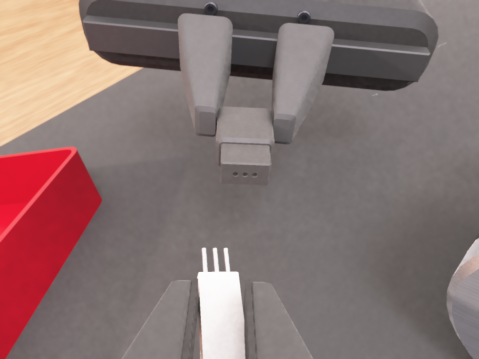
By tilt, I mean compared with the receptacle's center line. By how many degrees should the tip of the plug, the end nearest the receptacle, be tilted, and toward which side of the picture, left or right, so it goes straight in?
7° to the right
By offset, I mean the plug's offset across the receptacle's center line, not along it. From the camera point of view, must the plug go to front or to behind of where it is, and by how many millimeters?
To front, 3 mm
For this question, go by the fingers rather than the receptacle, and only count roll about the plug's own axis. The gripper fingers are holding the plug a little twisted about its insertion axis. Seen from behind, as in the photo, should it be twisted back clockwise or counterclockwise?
Counterclockwise
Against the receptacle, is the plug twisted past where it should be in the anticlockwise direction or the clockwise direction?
clockwise
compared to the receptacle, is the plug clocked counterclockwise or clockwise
clockwise
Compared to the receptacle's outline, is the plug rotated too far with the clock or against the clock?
with
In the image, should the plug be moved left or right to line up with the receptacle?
Right
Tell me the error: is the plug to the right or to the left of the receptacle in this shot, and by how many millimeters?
To the left, 7 millimeters
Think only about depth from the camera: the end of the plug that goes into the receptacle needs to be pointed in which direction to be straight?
Away from the camera
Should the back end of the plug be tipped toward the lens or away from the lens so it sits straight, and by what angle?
Toward the lens, 3°
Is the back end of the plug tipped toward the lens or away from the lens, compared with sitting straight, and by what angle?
Away from the lens, 3°
